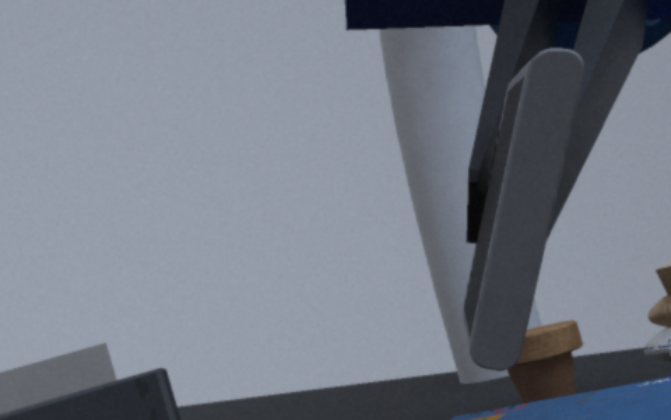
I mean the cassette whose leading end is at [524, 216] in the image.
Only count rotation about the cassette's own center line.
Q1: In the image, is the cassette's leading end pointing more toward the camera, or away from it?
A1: toward

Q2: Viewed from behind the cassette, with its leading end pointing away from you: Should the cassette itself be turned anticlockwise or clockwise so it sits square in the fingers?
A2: clockwise
